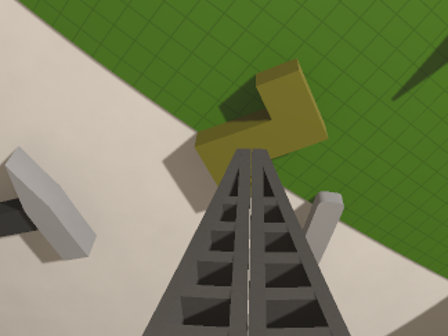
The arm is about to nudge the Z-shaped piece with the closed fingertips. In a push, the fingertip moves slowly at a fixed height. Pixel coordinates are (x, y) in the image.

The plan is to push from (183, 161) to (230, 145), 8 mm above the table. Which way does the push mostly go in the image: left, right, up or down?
right

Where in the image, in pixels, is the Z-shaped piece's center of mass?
(260, 136)

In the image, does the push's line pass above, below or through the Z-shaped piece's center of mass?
Through it

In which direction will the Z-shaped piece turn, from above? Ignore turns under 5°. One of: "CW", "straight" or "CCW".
straight
